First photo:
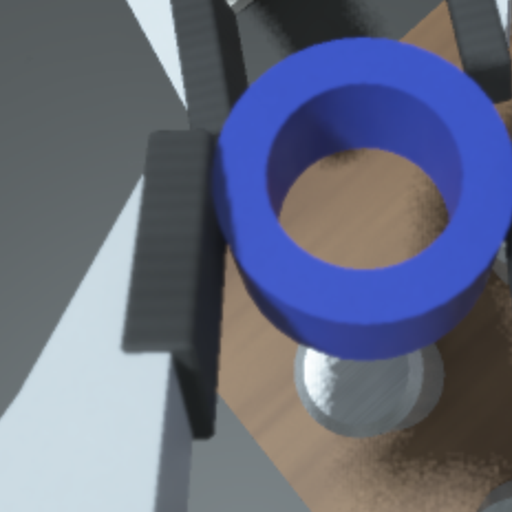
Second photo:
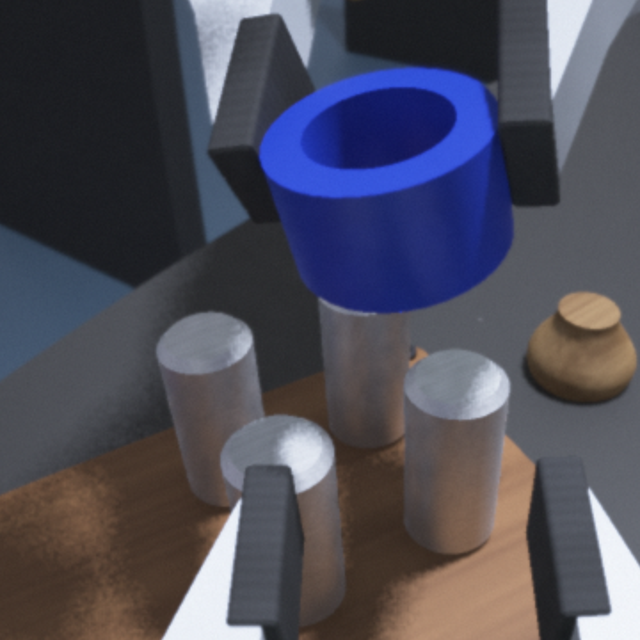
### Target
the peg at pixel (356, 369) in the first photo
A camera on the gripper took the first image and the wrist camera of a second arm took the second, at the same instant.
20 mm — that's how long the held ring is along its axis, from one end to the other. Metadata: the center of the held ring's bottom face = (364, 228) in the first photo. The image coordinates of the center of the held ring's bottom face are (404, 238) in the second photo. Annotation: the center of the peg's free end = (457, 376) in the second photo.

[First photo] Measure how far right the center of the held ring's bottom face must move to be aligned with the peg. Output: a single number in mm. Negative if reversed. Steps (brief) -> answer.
Leading end at (364, 228), peg at (356, 369)
Gap along the axis ≈ 39.3 mm
Pushed straight on, it lands at (401, 263)
Its miss has a component of 45.9 px right
Scale that way ≈ 6.31 px/mm
Offset = 45.9 / 6.31 = 7.3 mm
=> -7.3
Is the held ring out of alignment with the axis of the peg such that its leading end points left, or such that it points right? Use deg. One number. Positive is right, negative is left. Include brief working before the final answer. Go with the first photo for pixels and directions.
Leading end at (364, 228)
20 mm back along its center line: (364, 173)
If it were straight, that would be at (336, 202)
The difference has a component of 26.7 px right
At about 9.09 px/mm, that's 26.7 / 9.09 = 2.9 mm
Its rear end leans asin(2.9 / 20) = 8° that way, so its leading end points left
=> -8
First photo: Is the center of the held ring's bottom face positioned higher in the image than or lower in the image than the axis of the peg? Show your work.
Leading end at (364, 228), peg at (356, 369)
Gap along the axis ≈ 39.3 mm
Pushed straight on, it lands at (401, 263)
Its miss has a component of 105.6 px toward the top of the picture
Scale that way ≈ 6.47 px/mm
Offset = 105.6 / 6.47 = 16.3 mm
=> higher
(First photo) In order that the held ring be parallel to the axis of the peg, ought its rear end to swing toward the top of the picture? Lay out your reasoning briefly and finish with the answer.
Leading end at (364, 228)
20 mm back along its center line: (364, 173)
If it were straight, that would be at (336, 202)
The difference has a component of 28.8 px toward the top of the picture
At about 9.09 px/mm, that's 28.8 / 9.09 = 3.2 mm
Its rear end leans asin(3.2 / 20) = 9° that way, so its leading end points toward the bottom of the picture
=> no
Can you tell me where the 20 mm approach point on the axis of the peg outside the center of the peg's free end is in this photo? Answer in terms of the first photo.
(333, 366)
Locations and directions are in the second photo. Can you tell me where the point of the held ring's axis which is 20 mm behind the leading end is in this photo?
(378, 126)
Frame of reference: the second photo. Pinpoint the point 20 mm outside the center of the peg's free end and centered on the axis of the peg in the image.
(461, 289)
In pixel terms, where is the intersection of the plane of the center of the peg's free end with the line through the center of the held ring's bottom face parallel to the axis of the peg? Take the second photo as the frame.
(404, 428)
